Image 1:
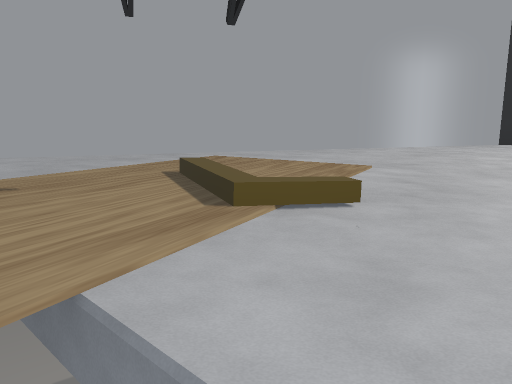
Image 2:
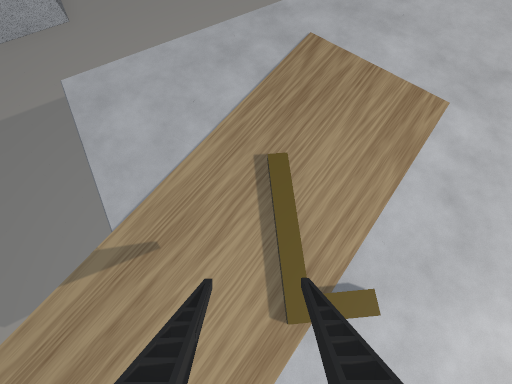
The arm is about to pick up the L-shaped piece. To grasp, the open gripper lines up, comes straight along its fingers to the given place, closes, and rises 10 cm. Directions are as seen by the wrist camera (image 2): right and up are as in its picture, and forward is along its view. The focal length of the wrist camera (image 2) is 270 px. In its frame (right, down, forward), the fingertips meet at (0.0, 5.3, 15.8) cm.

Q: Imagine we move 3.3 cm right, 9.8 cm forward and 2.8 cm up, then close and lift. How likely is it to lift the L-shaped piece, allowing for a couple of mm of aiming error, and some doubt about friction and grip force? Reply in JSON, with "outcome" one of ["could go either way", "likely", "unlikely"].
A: {"outcome": "unlikely"}

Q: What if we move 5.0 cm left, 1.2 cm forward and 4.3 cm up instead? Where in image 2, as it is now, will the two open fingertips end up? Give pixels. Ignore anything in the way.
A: (136, 208) and (218, 208)

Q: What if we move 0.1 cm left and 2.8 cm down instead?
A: (211, 331) and (299, 330)

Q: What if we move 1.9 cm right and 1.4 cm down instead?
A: (244, 307) and (332, 306)
